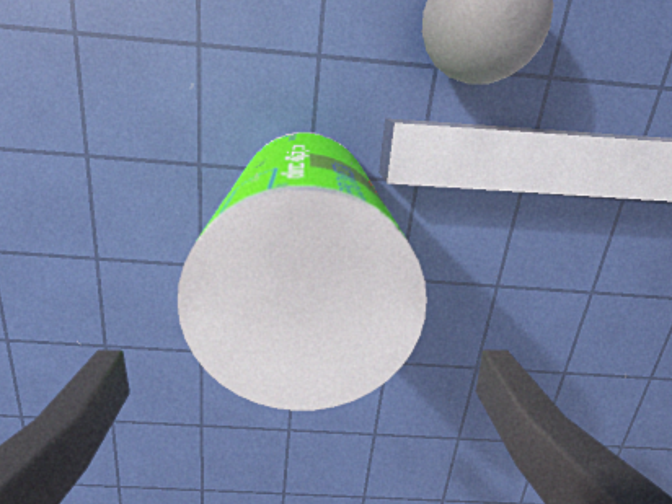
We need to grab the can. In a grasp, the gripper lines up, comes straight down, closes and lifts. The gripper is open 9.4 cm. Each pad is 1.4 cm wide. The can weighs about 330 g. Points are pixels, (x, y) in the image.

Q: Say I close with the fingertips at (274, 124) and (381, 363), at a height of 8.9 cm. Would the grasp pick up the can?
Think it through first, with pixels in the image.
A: Way in: clear.
The fingers overlap it by 3.3 cm from their tips.
Width at the pads: 6.4 cm
Once gripped, the pads press on it about 5° from head-on.
Weight: about 330 g
Center of mass: (303, 234), 1.0 cm horizontally from the middle of where it's gripped
The pads can hold that.
Answer: Yes.
